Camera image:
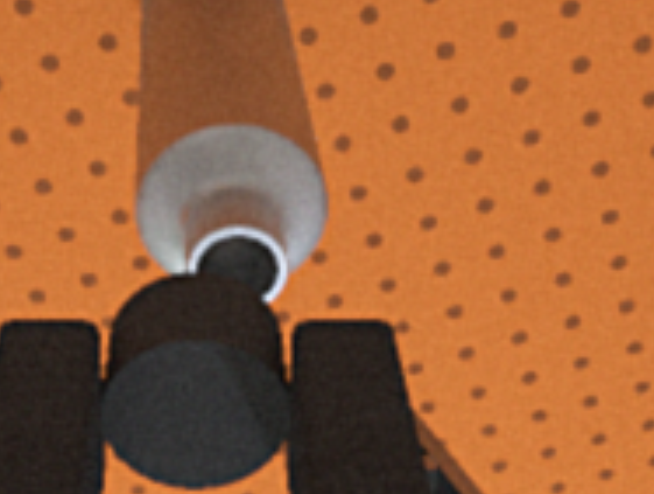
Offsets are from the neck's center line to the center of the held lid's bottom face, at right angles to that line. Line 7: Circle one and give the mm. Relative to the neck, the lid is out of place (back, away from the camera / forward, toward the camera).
Forward, toward the camera, 4.7 mm

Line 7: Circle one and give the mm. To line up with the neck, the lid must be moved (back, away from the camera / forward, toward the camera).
Back, away from the camera, 4.7 mm

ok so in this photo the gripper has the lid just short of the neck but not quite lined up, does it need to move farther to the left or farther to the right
farther to the right

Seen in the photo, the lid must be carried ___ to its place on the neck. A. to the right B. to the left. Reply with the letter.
A

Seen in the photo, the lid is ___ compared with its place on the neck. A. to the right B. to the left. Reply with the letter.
B
